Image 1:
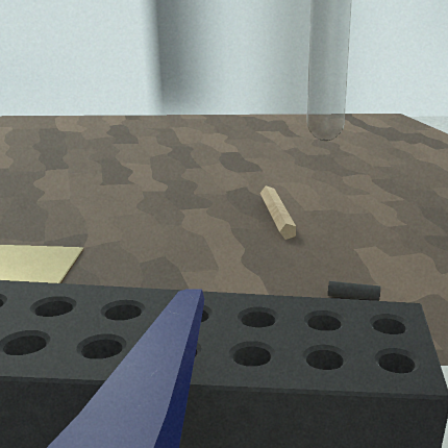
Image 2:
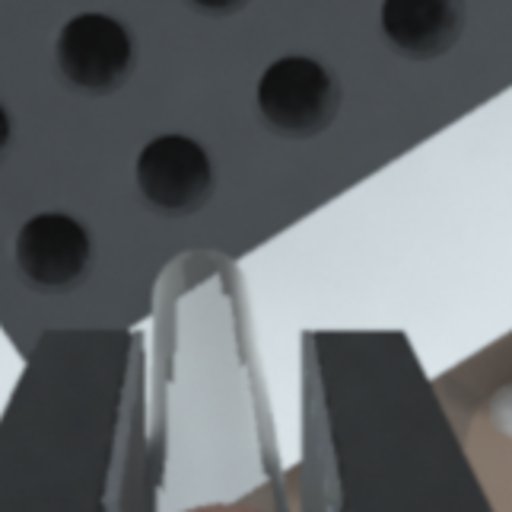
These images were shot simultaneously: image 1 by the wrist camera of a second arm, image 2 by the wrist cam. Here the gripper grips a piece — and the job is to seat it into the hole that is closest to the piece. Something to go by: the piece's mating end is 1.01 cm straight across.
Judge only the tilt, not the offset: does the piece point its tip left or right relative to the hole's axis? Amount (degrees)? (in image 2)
Left, 1°

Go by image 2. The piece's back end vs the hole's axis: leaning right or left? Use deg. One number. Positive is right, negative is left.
1

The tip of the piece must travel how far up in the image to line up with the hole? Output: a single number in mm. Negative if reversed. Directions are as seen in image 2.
-0.2

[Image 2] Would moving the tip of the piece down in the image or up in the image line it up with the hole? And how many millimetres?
Down, 0.2 mm

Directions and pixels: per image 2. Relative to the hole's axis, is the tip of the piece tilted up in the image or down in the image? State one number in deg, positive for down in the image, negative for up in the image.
1

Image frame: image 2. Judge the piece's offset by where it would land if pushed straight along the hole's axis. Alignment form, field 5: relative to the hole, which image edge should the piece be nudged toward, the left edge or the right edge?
Left edge
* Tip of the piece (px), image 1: (324, 140)
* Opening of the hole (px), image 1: (324, 320)
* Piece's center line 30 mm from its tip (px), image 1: (330, 17)
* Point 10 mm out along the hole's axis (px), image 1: (326, 292)
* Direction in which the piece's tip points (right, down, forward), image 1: [-0.06, 0.87, 0.48]
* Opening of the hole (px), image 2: (172, 173)
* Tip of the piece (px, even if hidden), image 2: (201, 285)
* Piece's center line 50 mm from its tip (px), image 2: (214, 477)
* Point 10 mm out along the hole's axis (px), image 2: (171, 189)
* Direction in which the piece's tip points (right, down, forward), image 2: [-0.02, -0.12, 0.99]
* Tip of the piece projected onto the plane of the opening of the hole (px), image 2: (202, 171)
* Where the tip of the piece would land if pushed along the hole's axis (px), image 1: (313, 316)
